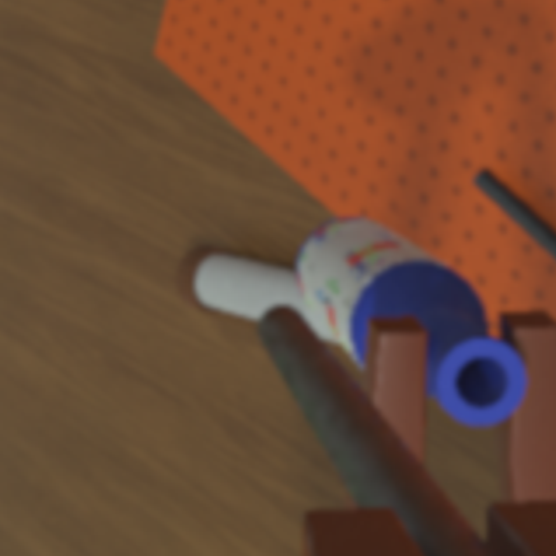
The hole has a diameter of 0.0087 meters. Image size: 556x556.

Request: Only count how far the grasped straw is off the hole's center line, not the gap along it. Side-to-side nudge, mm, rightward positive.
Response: 32.9 mm

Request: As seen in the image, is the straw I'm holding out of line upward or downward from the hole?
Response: upward
